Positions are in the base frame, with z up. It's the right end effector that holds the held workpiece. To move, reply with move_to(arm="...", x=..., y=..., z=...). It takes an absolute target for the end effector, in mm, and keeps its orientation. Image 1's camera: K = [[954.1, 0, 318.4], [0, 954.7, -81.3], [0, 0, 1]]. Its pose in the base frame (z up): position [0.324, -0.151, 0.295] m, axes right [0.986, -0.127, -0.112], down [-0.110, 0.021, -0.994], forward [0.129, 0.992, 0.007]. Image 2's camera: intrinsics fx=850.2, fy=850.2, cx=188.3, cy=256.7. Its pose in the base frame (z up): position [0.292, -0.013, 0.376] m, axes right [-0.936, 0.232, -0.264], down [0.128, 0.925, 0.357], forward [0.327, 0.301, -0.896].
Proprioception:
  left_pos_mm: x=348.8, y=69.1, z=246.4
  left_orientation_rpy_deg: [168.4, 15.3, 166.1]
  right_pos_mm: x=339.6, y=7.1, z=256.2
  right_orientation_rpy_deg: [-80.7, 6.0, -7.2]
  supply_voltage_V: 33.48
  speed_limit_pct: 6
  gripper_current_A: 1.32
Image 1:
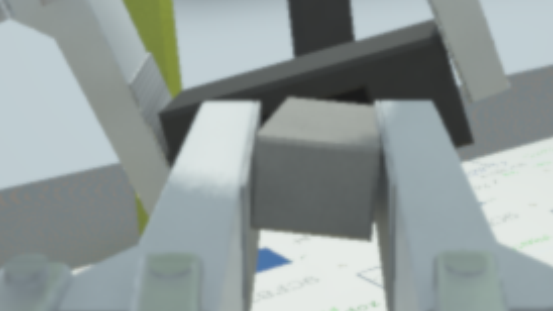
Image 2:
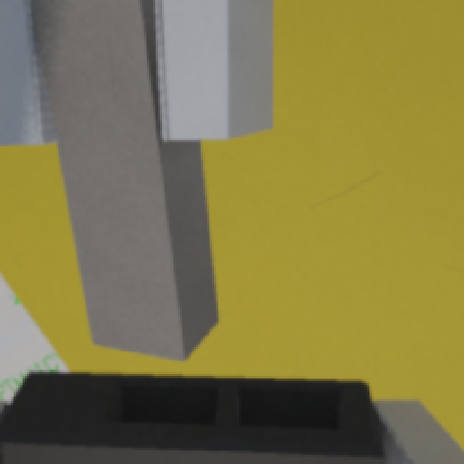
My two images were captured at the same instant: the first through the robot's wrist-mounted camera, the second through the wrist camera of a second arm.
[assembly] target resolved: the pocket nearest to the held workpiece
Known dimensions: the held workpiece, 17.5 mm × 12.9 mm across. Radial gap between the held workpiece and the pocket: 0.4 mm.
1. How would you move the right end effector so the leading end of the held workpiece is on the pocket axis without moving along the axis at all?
move_to(arm="right", x=339.3, y=7.3, z=253.6)
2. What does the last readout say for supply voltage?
33.48 V
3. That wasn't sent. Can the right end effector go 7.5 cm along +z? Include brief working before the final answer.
Now at x=339.6, y=7.1, z=256.2
Move by x=0.0, y=0.0, z=75.0
x: 339.6 + 0.0 = 339.6
y: 7.1 + 0.0 = 7.1
z: 256.2 + 75.0 = 331.2
Answer: move_to(arm="right", x=339.6, y=7.1, z=331.2)
